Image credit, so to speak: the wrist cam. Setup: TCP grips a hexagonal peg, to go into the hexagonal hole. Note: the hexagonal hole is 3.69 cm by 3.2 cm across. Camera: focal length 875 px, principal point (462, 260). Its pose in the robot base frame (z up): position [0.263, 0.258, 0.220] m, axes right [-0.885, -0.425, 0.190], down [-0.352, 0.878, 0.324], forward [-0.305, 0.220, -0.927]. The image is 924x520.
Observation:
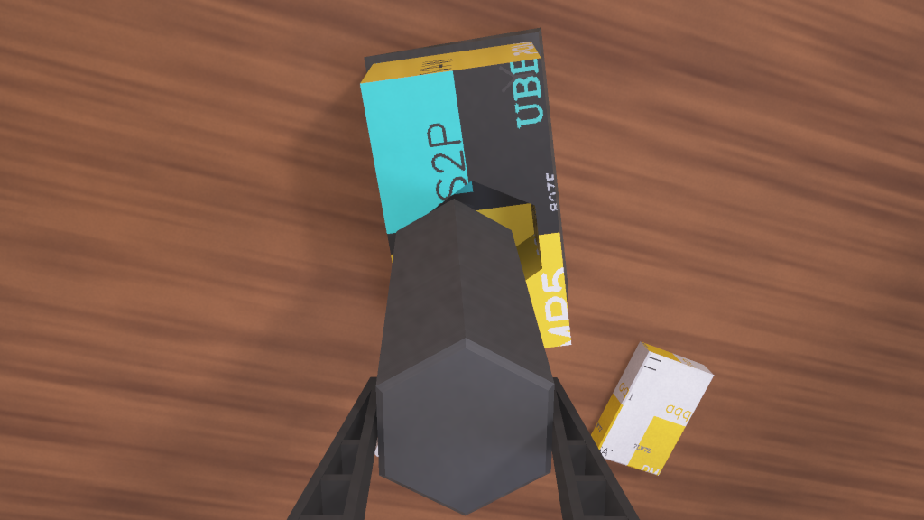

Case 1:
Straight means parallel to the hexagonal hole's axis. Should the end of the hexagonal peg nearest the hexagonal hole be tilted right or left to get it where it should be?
right
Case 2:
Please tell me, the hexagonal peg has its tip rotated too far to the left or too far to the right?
Too far to the left.
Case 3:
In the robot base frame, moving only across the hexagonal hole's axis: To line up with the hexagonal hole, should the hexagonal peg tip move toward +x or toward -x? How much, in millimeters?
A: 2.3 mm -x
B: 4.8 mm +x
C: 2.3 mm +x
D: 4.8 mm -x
D
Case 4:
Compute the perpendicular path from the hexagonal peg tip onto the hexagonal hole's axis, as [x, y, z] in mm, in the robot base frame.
[-4.8, -6.6, 1.5]
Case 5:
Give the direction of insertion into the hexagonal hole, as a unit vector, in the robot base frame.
[-0.16, -0.11, -0.98]
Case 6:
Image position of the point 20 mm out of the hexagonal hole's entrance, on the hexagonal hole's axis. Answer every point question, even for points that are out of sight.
(482, 271)
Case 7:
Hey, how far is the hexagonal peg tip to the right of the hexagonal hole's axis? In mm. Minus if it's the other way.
-7.3
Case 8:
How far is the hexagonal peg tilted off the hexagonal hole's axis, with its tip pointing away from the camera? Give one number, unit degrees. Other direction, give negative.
1
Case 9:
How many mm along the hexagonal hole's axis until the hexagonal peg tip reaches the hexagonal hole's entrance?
1.8 mm
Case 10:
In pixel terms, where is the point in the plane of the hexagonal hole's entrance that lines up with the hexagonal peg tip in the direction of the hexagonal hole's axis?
(454, 258)
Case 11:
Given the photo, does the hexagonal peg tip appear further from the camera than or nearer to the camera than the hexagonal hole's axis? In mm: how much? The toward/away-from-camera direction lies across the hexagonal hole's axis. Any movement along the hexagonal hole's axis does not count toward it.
Further, 3.8 mm
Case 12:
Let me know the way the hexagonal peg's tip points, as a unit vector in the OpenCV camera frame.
[-0.03, -0.33, 0.94]
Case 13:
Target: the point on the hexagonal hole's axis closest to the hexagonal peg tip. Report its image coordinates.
(480, 247)
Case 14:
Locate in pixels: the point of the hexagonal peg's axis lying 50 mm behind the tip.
(459, 336)
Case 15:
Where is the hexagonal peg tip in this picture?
(454, 260)
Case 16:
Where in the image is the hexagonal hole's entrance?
(480, 245)
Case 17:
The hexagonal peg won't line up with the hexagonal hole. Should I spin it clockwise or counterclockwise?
Spin it 8° counterclockwise.
